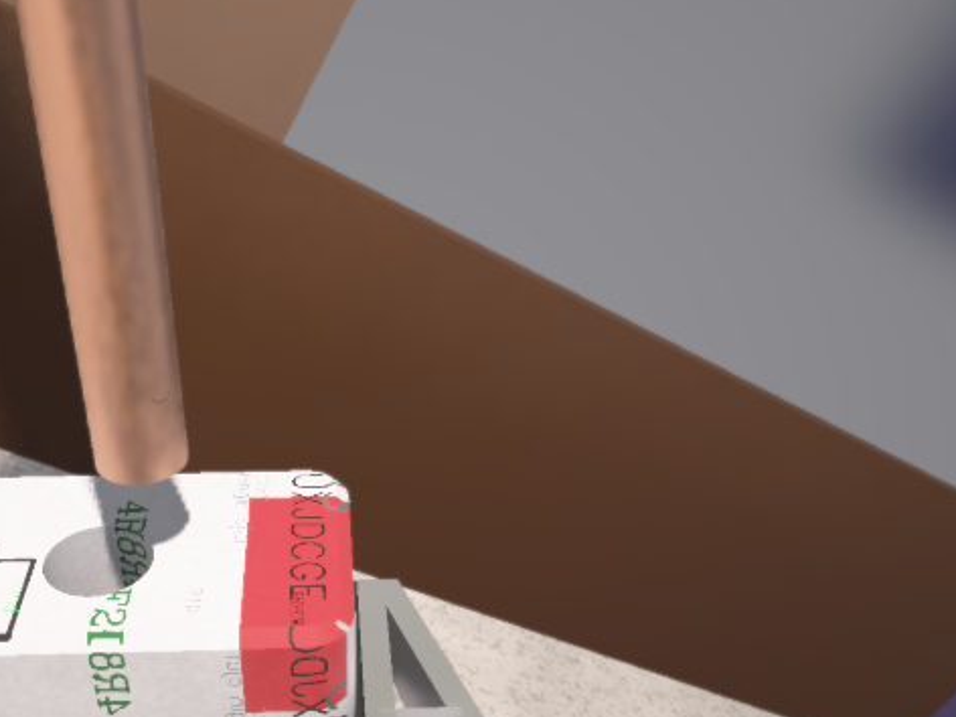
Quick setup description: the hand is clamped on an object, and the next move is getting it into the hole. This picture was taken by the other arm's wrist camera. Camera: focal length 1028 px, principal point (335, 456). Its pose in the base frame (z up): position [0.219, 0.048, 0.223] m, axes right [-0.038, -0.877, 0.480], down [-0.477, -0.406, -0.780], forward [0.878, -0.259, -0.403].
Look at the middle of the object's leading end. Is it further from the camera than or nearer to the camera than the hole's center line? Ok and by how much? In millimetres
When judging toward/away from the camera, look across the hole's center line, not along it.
Further, 1.6 mm
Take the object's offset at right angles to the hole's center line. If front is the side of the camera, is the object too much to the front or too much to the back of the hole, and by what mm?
Too much to the back, 1.6 mm.
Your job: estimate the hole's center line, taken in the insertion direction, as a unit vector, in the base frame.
[0.10, -0.49, -0.87]
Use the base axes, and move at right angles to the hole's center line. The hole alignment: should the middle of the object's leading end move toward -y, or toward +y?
+y
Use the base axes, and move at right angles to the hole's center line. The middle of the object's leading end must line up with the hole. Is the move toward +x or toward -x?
-x
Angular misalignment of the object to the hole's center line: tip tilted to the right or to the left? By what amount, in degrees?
0 degrees
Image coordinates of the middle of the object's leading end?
(142, 458)
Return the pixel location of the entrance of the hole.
(98, 559)
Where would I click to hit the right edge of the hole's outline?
(153, 550)
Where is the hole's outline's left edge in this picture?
(42, 569)
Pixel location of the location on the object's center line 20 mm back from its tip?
(113, 253)
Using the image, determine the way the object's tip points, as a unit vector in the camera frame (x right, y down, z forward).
[0.01, 0.83, 0.56]
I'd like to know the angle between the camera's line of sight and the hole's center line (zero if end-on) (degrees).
51 degrees
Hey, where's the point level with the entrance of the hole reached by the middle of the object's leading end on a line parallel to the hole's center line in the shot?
(154, 539)
